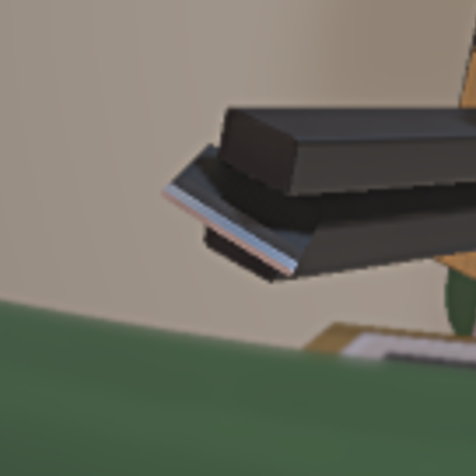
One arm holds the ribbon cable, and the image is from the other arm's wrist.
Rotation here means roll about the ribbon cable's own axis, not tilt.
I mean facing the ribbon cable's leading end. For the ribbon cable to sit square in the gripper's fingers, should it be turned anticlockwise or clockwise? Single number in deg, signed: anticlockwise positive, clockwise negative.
16

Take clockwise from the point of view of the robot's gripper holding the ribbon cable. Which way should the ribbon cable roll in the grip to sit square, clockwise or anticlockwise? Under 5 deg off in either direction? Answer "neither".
Clockwise

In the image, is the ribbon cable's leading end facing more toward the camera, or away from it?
Toward

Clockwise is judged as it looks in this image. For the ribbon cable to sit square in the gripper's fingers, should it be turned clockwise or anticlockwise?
Anticlockwise

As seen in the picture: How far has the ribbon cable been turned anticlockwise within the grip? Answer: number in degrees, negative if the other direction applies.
-16
